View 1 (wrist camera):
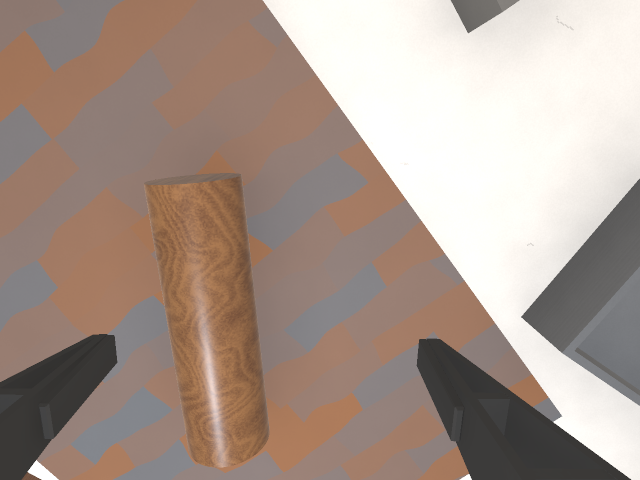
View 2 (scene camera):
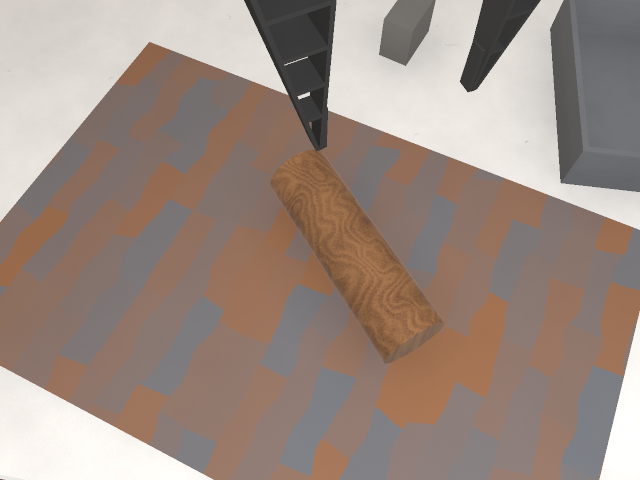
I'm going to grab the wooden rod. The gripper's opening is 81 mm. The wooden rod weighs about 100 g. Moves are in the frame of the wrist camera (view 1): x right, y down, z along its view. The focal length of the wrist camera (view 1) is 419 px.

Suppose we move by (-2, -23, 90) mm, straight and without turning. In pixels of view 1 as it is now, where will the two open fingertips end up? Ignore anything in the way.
(202, 252) and (370, 255)

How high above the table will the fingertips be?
6 mm

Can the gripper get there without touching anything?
No
